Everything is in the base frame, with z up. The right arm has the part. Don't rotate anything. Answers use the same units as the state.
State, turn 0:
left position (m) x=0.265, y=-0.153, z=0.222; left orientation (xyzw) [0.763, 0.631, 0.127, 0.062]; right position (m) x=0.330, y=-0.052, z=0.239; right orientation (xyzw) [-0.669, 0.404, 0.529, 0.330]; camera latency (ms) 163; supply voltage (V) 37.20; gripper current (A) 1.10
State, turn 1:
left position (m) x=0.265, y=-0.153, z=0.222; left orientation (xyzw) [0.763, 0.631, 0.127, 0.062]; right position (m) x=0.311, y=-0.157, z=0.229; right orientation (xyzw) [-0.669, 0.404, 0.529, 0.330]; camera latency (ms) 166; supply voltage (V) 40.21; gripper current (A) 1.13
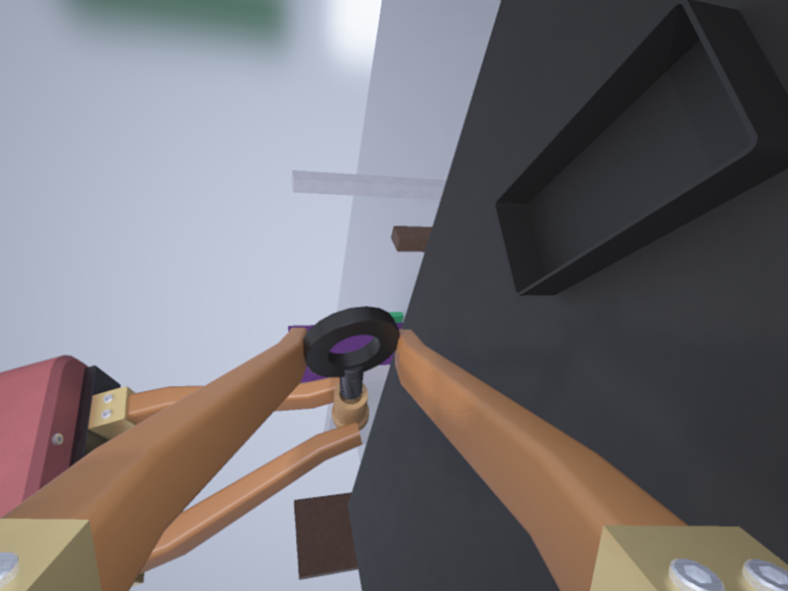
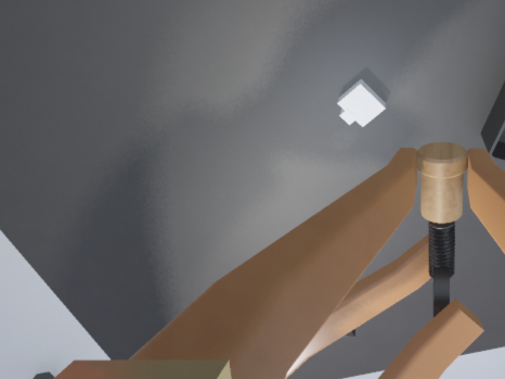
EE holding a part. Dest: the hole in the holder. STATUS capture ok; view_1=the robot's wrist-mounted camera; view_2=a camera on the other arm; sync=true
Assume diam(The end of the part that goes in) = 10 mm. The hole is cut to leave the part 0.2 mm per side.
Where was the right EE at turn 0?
x=0.330, y=-0.052, z=0.239
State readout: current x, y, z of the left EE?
x=0.265, y=-0.153, z=0.222
